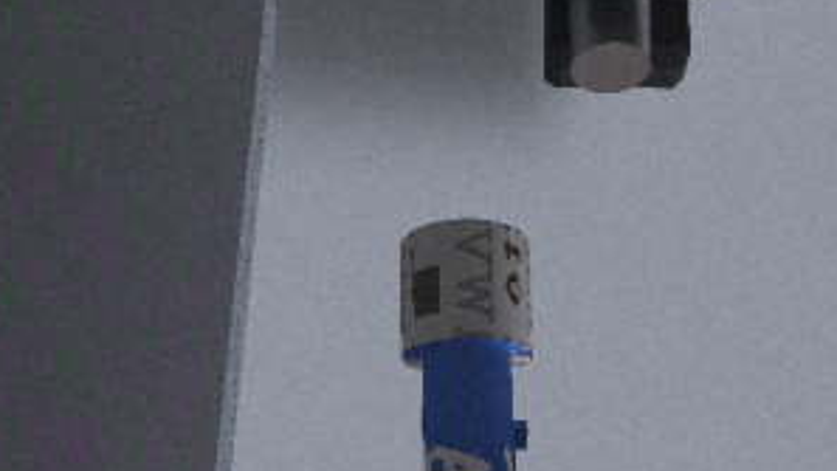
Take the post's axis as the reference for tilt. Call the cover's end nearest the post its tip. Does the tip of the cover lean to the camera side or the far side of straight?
It leans to the camera side, by 5.4°.
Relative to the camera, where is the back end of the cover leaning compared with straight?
Away from the camera
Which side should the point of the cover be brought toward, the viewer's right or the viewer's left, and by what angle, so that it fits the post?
The viewer's right, 1.7°
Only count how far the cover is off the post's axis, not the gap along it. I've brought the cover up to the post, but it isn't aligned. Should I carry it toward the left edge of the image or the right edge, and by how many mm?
The right edge, 16.4 mm
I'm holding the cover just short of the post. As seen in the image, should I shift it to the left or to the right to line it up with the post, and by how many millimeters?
To the right, 16.4 mm
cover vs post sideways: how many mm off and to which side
16.4 mm, left
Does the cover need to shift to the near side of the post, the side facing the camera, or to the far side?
near
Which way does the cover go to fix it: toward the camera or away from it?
Toward the camera, 23.6 mm.
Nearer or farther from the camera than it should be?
farther
